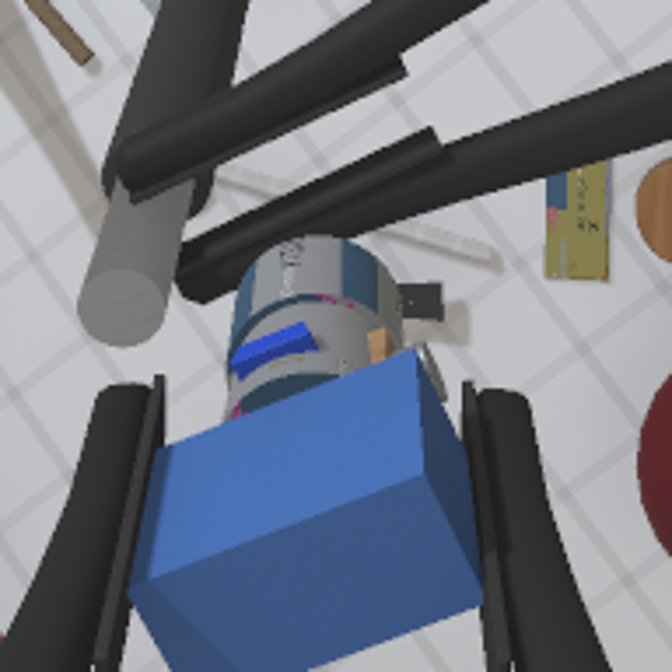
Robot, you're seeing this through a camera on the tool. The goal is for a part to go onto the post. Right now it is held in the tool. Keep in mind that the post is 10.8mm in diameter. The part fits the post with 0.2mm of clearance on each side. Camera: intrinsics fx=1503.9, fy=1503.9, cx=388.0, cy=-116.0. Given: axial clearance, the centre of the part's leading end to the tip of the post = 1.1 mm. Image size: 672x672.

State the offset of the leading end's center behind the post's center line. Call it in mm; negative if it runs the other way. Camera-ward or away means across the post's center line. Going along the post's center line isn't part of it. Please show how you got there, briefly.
Leading end at (318, 310), post at (121, 308)
Gap along the axis ≈ 1.1 mm
Pushed straight on, it lands at (318, 305)
Its miss has a component of 30.2 px toward the viewer
Scale that way ≈ 7.33 px/mm
Offset = 30.2 / 7.33 = 4.1 mm
Final answer: -4.1
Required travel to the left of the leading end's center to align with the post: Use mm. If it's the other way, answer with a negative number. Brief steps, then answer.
Leading end at (318, 310), post at (121, 308)
Gap along the axis ≈ 1.1 mm
Pushed straight on, it lands at (318, 305)
Its miss has a component of 194.3 px to the right
Scale that way ≈ 8.24 px/mm
Offset = 194.3 / 8.24 = 23.6 mm
Final answer: 23.6
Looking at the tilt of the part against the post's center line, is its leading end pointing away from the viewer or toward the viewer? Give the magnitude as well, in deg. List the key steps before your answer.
If it were straight, the part would be seen about 31° from end-on
It's seen about 31° from end-on
Its rear end leans 31 - 31 = 0°
Final answer: 0°
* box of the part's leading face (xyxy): [234, 234, 401, 383]
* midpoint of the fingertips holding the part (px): (314, 406)
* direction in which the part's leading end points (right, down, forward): [-0.02, -0.26, 0.96]
